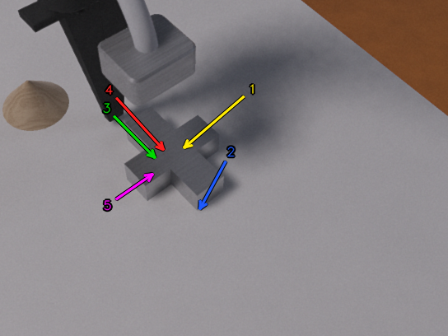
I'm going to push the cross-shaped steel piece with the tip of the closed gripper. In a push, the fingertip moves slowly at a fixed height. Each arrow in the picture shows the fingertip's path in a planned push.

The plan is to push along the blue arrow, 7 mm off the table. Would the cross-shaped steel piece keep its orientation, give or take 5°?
No

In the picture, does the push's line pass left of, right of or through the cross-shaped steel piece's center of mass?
Right of it

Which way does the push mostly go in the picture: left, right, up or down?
down

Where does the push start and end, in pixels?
From (225, 162) to (200, 208)
